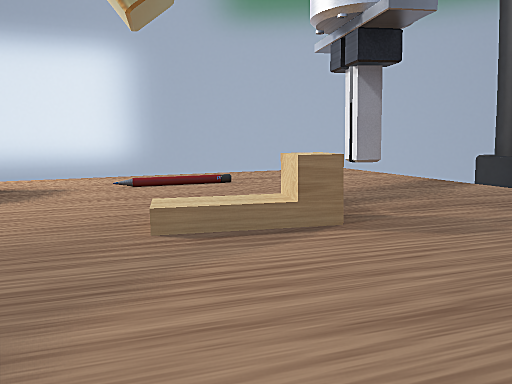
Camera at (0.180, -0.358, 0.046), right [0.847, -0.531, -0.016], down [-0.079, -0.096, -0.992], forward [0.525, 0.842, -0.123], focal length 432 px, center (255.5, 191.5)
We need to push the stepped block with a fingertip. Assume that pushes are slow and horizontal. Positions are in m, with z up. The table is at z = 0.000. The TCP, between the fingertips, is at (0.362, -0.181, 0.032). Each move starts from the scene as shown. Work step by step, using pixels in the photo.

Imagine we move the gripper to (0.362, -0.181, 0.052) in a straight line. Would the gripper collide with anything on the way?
Path of the gripper's tip: (362, 161) to (362, 126)
Height above the table: 0.032 m to 0.052 m
Nothing is in the way.
Answer: No

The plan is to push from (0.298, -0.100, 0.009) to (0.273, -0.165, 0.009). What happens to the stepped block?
Center of mass: (265, 200)
Path: (200, 196) to (209, 213)
Looking along the push, its line passes 0.032 m right of the center of mass.
Pushing on the right turns it counterclockwise.
Answer: It slides, and turns counterclockwise by about 45° (seen from above).

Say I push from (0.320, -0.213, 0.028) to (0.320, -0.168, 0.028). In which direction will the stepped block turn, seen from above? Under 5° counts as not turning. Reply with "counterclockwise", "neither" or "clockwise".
Center of mass: (265, 200)
Path: (347, 176) to (288, 170)
Looking along the push, its line passes 0.011 m right of the center of mass.
Pushing on the right turns it counterclockwise.
Answer: counterclockwise

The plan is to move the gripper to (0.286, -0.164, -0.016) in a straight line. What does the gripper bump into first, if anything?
Path of the gripper's tip: (362, 161) to (232, 258)
Height above the table: 0.032 m to -0.016 m
After 0.015 m, a finger hits the stepped block at (337, 153).
Answer: The stepped block

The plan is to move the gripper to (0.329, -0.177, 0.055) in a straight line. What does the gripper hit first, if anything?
Path of the gripper's tip: (362, 161) to (312, 121)
Height above the table: 0.032 m to 0.055 m
Nothing is in the way.
Answer: Nothing

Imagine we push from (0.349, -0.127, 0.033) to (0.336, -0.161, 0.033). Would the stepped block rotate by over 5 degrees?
Center of mass: (265, 200)
Path: (288, 157) to (305, 160)
Looking along the push, its line passes 0.026 m left of the center of mass.
Pushing on the left turns it clockwise.
Answer: Yes.
